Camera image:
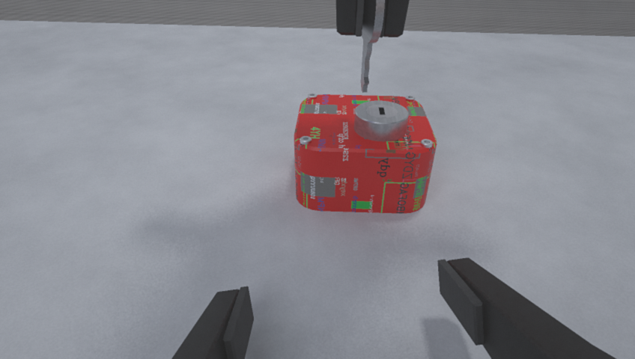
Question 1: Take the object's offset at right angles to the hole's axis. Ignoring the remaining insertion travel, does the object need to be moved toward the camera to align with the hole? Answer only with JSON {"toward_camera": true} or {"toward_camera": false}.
{"toward_camera": true}
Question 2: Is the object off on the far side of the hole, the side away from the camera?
Yes
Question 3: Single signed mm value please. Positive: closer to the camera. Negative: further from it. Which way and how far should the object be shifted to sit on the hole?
3.7
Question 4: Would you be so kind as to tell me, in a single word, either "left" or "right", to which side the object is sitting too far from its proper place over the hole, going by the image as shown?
left
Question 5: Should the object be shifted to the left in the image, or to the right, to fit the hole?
It should be shifted to the right.
